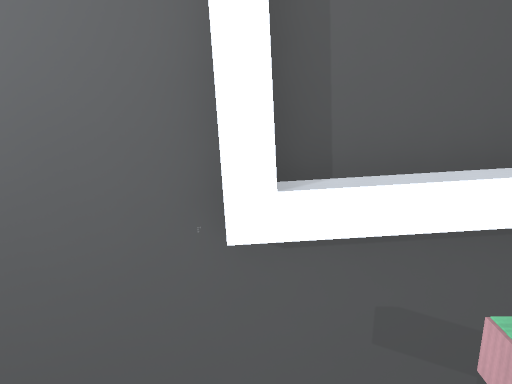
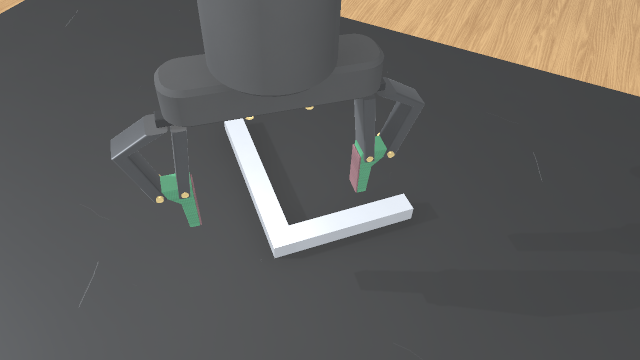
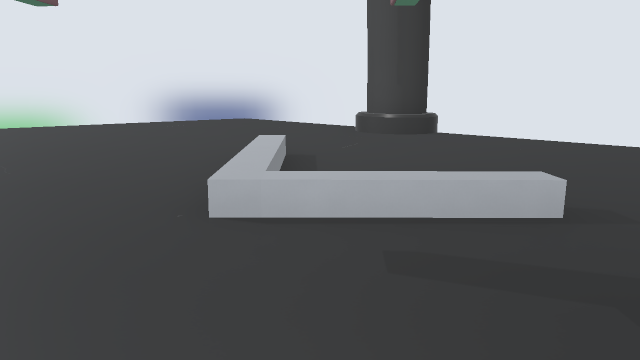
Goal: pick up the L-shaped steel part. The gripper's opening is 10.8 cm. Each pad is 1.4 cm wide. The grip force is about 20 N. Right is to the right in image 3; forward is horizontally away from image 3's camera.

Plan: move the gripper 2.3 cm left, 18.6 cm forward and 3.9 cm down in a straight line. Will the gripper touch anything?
No
